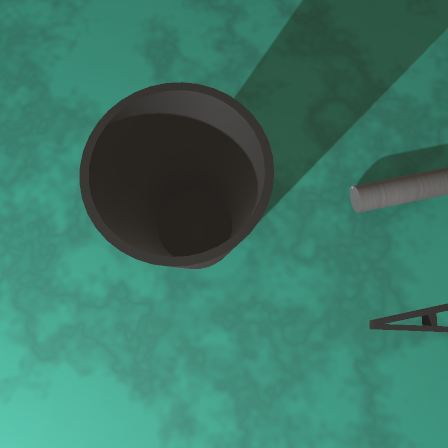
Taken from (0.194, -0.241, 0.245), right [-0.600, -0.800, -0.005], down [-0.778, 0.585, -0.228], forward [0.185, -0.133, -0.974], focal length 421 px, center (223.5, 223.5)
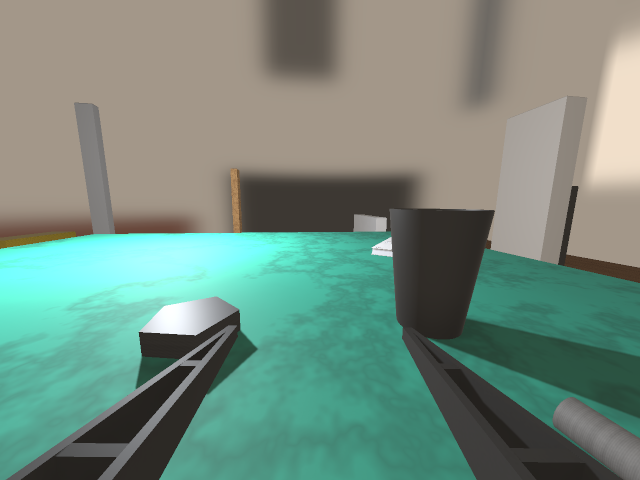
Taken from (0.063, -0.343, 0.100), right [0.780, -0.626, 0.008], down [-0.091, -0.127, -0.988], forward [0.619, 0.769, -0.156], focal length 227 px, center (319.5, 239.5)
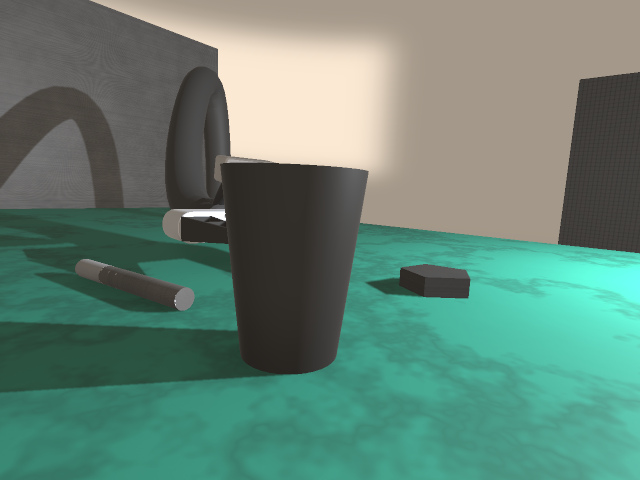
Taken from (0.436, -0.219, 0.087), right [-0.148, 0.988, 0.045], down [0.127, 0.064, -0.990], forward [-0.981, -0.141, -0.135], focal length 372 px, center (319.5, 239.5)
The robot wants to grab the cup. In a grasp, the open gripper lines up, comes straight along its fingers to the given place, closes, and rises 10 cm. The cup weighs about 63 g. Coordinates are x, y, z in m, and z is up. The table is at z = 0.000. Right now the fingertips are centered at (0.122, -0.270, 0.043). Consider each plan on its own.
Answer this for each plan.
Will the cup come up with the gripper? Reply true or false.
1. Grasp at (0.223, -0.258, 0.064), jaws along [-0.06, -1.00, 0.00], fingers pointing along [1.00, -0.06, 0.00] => false
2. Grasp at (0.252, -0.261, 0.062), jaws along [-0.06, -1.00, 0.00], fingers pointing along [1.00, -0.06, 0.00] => true
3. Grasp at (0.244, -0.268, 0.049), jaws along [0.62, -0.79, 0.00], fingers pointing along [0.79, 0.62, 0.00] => true
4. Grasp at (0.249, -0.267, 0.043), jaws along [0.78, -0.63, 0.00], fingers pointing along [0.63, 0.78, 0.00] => true
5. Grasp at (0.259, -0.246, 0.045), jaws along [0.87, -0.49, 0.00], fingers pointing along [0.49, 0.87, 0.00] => true
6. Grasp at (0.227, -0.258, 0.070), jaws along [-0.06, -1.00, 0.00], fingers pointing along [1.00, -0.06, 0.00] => false
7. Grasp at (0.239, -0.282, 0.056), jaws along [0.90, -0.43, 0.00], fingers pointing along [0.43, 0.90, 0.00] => false
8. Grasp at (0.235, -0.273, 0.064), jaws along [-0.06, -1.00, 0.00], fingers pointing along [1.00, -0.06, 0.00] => false
